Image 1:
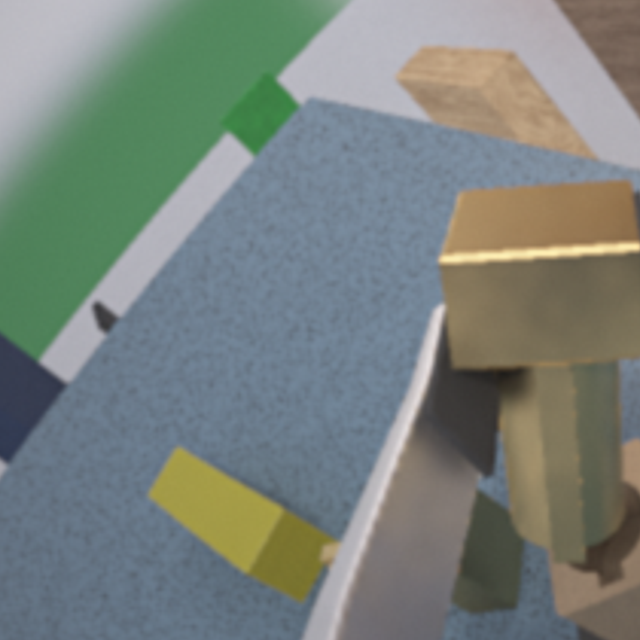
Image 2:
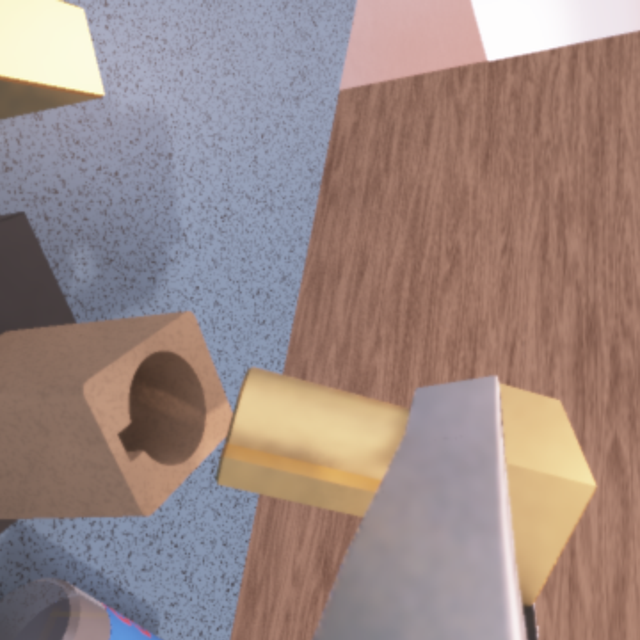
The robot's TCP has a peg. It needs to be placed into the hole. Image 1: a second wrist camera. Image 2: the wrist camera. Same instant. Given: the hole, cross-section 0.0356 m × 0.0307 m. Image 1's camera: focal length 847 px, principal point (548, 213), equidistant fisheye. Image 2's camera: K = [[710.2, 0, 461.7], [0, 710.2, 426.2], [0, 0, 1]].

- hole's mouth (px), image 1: (600, 525)
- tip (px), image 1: (568, 514)
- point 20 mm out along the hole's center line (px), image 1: (564, 498)
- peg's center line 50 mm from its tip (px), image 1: (555, 357)
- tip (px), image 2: (233, 424)
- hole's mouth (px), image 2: (170, 408)
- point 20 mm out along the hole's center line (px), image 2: (235, 403)
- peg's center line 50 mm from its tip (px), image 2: (423, 471)
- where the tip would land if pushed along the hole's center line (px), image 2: (156, 429)
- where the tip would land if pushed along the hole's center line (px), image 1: (610, 544)

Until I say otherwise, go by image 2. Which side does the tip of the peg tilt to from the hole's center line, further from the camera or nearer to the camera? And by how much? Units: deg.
nearer, 30 deg

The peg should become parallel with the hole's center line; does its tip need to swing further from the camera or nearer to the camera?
further

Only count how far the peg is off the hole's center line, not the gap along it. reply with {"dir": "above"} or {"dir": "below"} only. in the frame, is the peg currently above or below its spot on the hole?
{"dir": "below"}

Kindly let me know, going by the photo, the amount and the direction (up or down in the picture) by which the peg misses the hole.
Down, 5.2 mm

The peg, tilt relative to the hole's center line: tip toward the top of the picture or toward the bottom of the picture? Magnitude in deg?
up, 19 deg

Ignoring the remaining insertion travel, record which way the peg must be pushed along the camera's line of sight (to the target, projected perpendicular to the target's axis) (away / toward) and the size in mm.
Away, 6.0 mm

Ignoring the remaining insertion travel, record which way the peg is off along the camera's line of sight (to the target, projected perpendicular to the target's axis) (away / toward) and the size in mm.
Toward, 6.0 mm

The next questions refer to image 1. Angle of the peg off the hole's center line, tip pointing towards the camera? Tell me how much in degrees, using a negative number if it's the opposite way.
-4

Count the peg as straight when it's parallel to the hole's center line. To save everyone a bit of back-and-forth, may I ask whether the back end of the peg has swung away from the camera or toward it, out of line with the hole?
Toward
